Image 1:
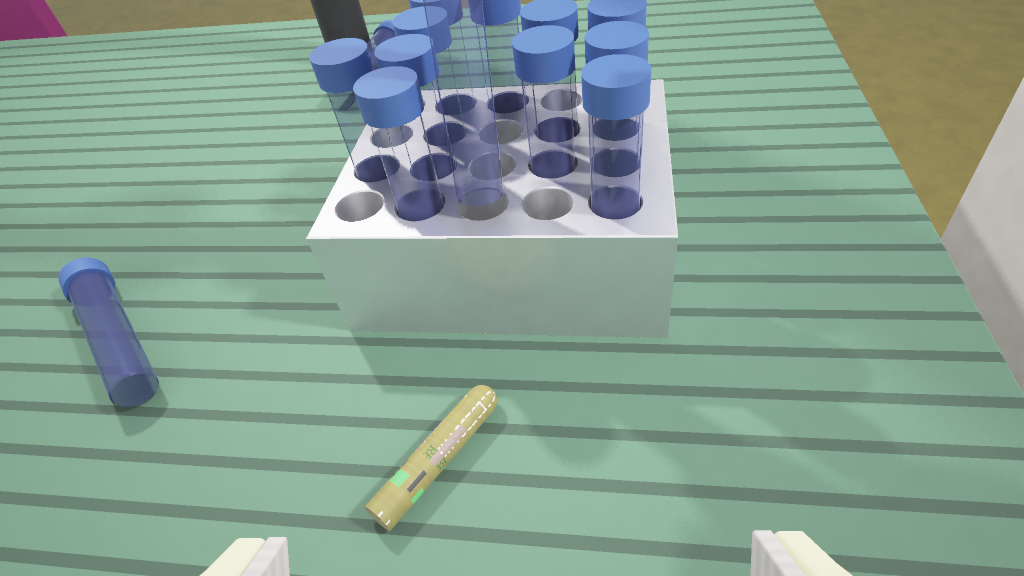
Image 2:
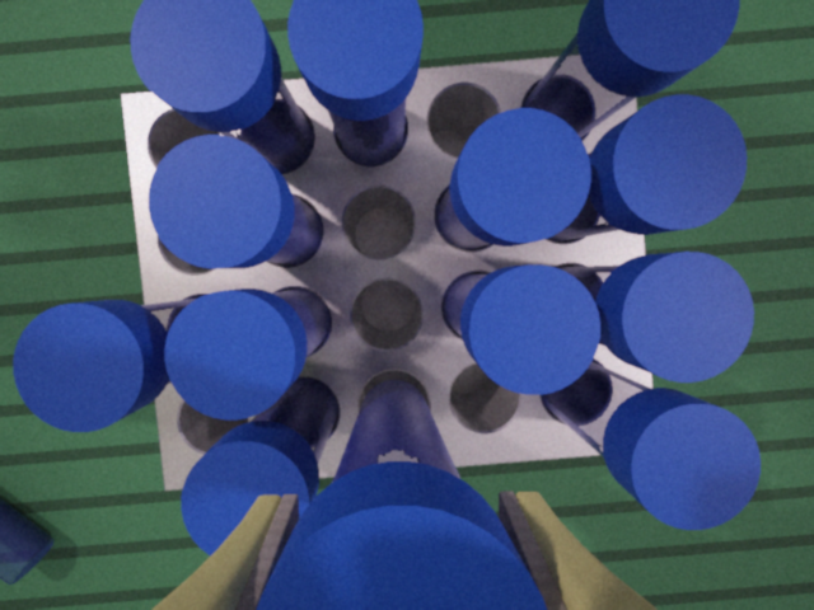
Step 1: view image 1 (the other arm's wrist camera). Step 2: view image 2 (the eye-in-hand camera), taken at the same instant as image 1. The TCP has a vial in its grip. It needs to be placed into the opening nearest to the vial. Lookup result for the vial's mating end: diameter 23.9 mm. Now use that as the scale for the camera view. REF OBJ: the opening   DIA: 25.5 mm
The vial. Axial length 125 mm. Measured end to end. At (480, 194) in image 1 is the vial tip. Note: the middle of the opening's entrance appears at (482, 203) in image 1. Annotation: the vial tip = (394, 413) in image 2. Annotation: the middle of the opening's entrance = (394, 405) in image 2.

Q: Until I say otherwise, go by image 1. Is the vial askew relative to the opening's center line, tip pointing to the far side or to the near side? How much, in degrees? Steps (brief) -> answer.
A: If it were straight, the vial would be seen about 53° from end-on
It's seen about 59° from end-on
Its tail end leans 59 - 53 = 6° to the far side, so its tip points to the near side
=> 6° to the near side
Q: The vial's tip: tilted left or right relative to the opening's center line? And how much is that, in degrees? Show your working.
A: Tip at (480, 194)
50 mm back along its center line: (466, 99)
If it were straight, that would be at (463, 105)
The difference has a component of 4.7 px right
At about 2.23 px/mm, that's 4.7 / 2.23 = 2.1 mm
Its tail end leans asin(2.1 / 50) = 2° that way, so its tip points left
=> 2° left
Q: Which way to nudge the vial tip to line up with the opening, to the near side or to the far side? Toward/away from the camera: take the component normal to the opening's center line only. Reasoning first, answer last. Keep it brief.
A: Image 1: tip at (480, 194), opening at (482, 203)
Image 2: tip at (394, 413), opening at (394, 405)
Let g be the gap along the axis, d the offset away from image 1's camera, and s the offset to the right in image 1
s ≈ -0.4 mm
In image 1 it looks 4.7 mm out along the axis: 0.79 g + 0.61 d = 4.7
In image 2 it looks 2.9 mm out along the axis: 0.27 g - 0.9 d - 0.33 s = 2.9
Solving: g = 6.8 mm, d = -1.0 mm
=> Far side
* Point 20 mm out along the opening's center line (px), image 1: (476, 171)
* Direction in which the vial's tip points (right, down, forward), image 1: [0.09, 0.77, 0.63]
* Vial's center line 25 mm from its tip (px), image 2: (394, 428)
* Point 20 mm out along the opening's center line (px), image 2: (394, 422)
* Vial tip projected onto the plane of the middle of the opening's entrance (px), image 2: (394, 408)
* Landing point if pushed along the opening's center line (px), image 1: (482, 204)
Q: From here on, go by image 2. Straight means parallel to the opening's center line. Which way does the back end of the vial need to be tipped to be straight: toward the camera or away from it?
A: The back end needs to be tipped away from the camera.
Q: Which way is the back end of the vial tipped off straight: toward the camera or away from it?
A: The back end is tipped toward the camera.
